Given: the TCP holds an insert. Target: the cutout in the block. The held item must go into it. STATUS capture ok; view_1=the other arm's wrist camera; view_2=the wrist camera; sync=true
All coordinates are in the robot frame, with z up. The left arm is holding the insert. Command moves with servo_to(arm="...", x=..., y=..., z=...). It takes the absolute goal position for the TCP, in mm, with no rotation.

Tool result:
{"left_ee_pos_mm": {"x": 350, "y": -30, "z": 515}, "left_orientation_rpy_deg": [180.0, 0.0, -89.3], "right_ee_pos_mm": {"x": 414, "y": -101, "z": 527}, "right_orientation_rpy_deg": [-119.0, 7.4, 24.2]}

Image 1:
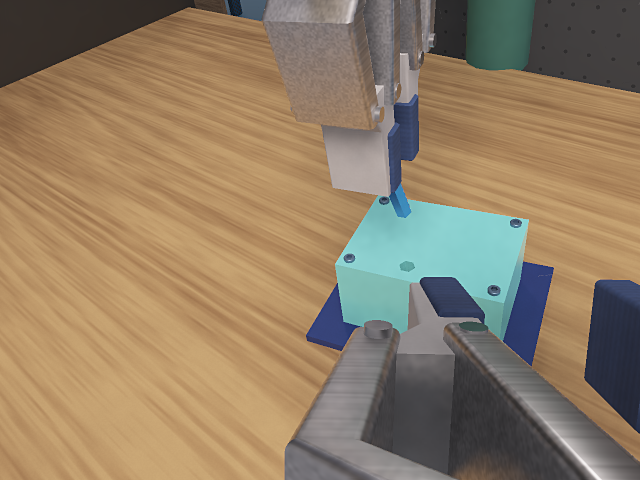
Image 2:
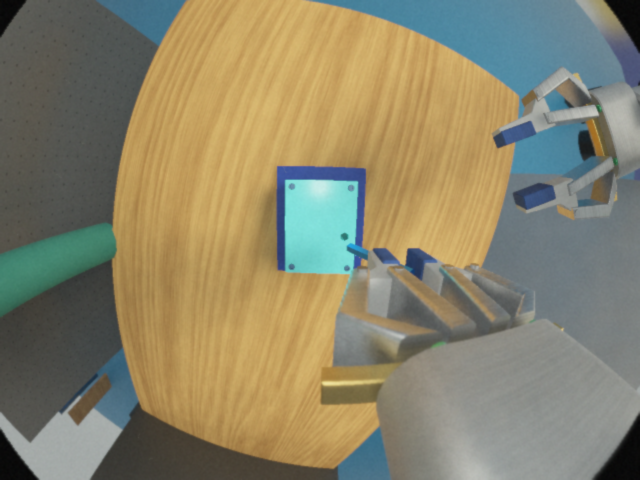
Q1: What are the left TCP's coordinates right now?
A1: {"x": 350, "y": -30, "z": 515}
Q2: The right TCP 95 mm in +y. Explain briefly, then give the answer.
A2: Now at {"x": 414, "y": -101, "z": 527}
Move by {"x": 0, "y": 95, "z": 0}
x: 414 + 0 = 414
y: -101 + 95 = -6
z: 527 + 0 = 527
Final answer: servo_to(arm="right", x=414, y=-6, z=527)
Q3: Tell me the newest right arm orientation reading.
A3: [-119.0, 7.4, 24.2]
